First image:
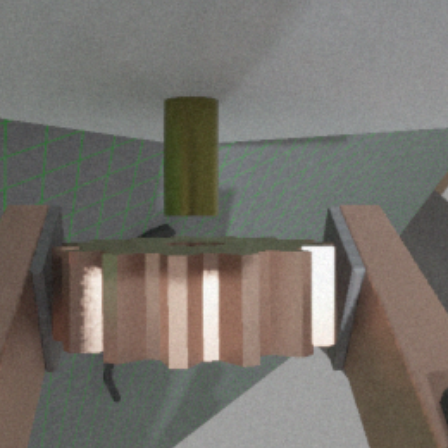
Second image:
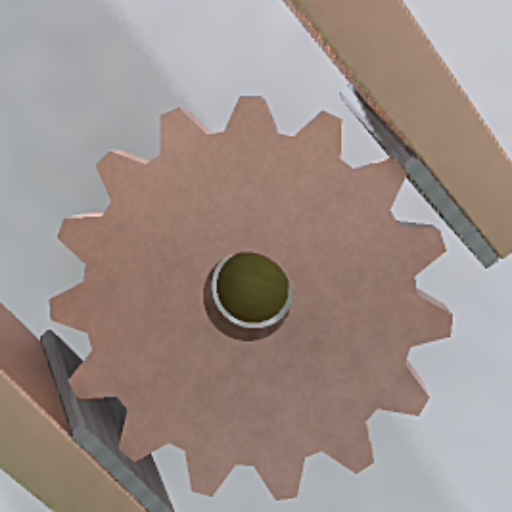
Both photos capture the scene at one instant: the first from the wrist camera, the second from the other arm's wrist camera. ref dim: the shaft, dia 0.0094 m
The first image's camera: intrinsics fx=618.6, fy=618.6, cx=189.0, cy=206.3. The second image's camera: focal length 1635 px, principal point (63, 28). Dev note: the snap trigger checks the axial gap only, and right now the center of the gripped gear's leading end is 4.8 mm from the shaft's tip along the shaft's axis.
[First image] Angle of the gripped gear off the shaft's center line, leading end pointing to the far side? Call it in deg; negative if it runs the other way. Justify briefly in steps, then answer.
Leading end at (194, 243)
10 mm back along its center line: (194, 302)
If it were straight, that would be at (194, 302)
The difference has a component of 0.0 px to the far side
At about 0.92 px/mm, that's 0.0 / 0.92 = 0.0 mm
Its tail end leans asin(0.0 / 10) = 0° that way
So: 0
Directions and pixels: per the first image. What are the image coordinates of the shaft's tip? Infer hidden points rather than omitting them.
(191, 215)
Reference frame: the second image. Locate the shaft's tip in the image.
(252, 286)
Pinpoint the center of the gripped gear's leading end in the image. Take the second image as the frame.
(253, 286)
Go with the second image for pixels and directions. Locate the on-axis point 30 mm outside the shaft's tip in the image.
(237, 307)
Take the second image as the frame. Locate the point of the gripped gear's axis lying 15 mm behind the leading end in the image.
(247, 296)
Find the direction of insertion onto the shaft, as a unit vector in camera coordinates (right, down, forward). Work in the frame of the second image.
[0.17, 0.08, 0.98]
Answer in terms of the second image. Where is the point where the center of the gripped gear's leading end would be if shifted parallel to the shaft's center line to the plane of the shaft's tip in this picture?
(255, 283)
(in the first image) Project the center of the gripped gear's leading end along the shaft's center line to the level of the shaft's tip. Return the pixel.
(194, 215)
